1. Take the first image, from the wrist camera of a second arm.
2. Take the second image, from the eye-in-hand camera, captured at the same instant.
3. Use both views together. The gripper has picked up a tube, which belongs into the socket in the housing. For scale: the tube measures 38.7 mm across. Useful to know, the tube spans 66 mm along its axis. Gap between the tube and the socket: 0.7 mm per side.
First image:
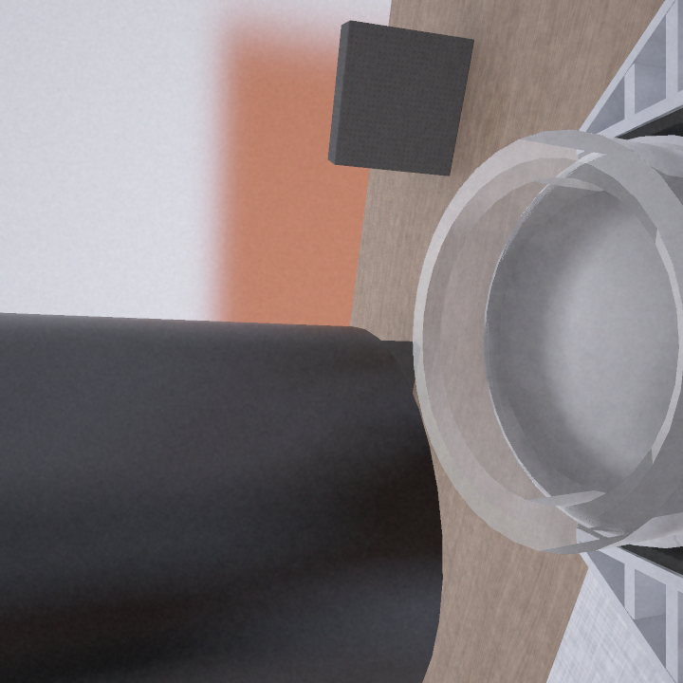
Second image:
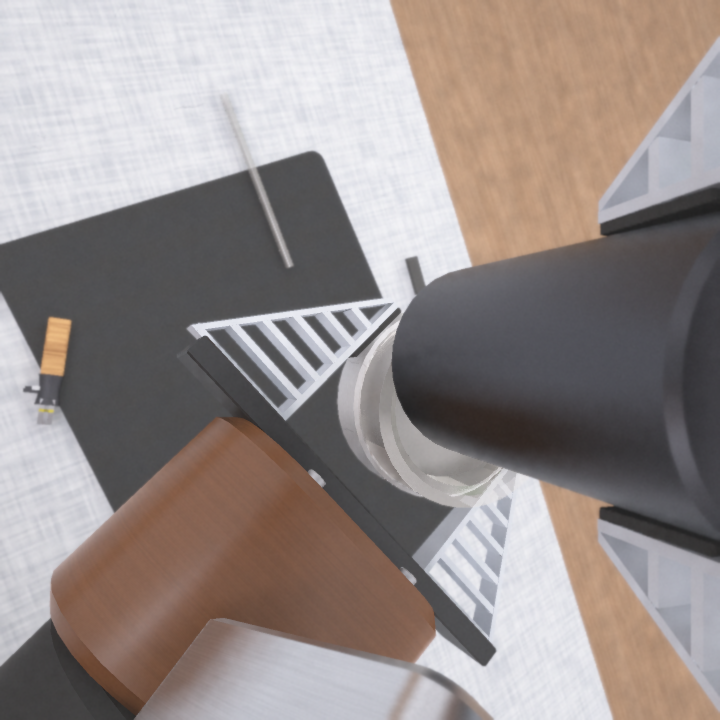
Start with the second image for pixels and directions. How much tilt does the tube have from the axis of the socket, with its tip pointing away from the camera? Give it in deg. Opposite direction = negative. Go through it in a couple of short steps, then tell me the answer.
If it were straight, the tube would be seen about 29° from end-on
It's seen about 32° from end-on
Its back end leans 32 - 29 = 3° away from the camera, so its tip points towards the camera
Answer: -3
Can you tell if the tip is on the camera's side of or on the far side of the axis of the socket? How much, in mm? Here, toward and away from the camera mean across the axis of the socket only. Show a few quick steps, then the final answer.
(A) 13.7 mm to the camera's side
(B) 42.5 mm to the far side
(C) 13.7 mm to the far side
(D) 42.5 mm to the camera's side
The second image: tip at [476, 360], socket at [472, 409]
The first image: tip at [346, 505], socket at [516, 341]
Let g be the gap along the axis, d the offset away from the second image's camera, and s the offset downward in the second image
s ≈ -11.0 mm
In the second image it looks -1.2 mm out along the axis: 0.49 g + 0.87 d + 0.06 s = -1.2
In the first image it looks 17.5 mm out along the axis: 0.76 g + 0.41 d - 0.5 s = 17.5
Solving: g = 23.2 mm, d = -13.7 mm
Answer: A
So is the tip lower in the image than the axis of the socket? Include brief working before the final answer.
Tip at [476, 360], socket at [472, 409]
Gap along the axis ≈ 23.3 mm
Pushed straight in, it lands at [429, 358]
Its miss has a component of 44.2 px up in the image
Scale that way ≈ 4.01 px/mm
Offset = 44.2 / 4.01 = 11.0 mm
Answer: no
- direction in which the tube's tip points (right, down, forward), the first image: [0.93, 0.03, 0.37]
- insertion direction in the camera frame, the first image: [0.92, 0.00, 0.40]
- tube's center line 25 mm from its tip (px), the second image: [554, 365]
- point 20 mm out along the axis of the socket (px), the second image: [516, 418]
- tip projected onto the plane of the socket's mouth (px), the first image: [518, 483]
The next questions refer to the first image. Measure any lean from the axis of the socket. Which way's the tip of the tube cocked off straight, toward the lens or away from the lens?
Toward
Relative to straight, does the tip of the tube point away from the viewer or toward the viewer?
toward
